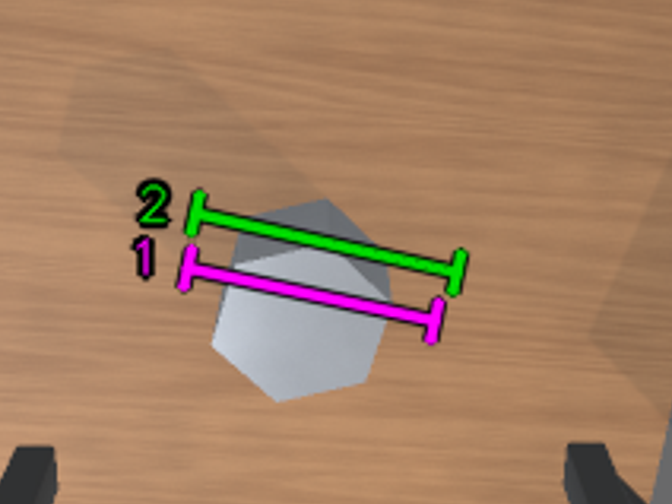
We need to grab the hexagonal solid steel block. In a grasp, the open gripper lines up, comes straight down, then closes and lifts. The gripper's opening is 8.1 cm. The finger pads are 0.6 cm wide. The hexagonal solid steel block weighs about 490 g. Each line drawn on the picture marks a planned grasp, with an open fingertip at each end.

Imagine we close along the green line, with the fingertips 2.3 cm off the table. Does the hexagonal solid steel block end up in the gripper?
No
